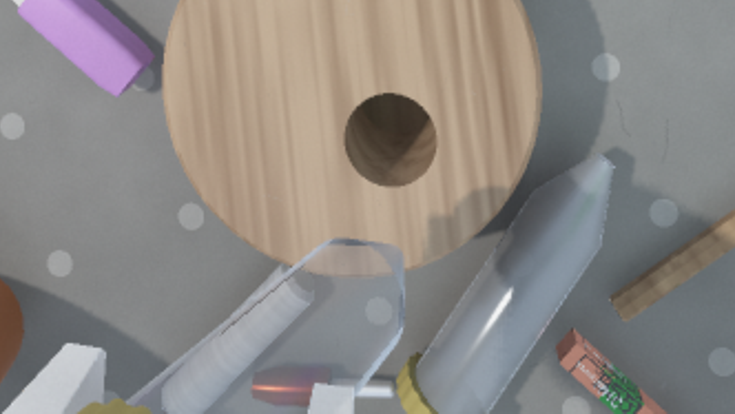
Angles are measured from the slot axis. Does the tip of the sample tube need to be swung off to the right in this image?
No.

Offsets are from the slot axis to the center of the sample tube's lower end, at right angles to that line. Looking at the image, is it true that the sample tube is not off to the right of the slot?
No

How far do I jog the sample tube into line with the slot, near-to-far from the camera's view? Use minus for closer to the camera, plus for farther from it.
-10.7 mm
